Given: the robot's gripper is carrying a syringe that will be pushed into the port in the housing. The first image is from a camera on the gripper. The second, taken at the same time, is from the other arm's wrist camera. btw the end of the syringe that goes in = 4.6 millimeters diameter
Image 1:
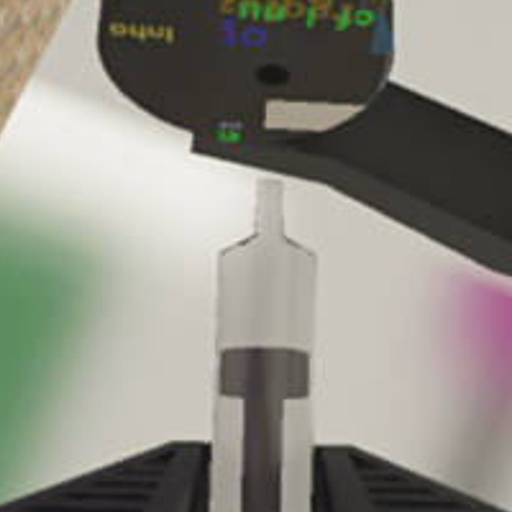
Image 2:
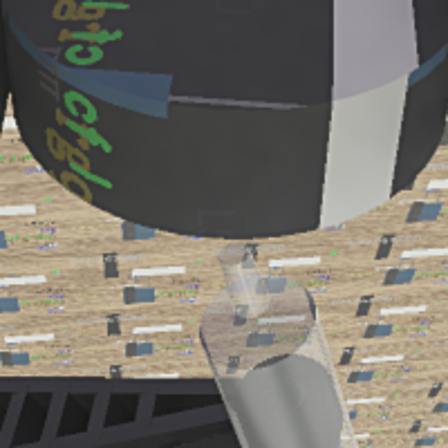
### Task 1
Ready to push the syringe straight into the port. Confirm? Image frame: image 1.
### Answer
Not yet. Swing the syringe's tail end 16° toward the camera, pivoting on its tip. Shift the syringe 1.5 mm away from the camera. Then push it straight in.
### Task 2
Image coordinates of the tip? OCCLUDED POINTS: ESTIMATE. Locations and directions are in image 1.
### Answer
(269,181)
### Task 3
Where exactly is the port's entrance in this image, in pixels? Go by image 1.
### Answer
(272,75)
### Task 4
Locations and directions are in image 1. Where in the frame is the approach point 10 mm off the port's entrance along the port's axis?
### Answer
(270,129)
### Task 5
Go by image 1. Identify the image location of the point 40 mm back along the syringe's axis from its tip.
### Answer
(262,457)
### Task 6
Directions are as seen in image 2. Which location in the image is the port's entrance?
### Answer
(255,117)
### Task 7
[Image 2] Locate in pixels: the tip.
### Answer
(234,253)
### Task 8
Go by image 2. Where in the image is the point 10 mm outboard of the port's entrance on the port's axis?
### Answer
(251,188)
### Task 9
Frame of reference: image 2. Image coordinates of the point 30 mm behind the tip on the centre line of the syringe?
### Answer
(291,419)
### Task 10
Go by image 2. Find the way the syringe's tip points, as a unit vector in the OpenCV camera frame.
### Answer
[-0.24, -0.81, -0.54]
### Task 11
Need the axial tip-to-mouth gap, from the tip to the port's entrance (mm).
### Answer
20.2 mm
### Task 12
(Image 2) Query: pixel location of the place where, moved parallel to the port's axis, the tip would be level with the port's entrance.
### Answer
(240,116)
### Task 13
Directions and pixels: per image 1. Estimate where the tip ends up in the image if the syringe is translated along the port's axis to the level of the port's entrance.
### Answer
(273,69)
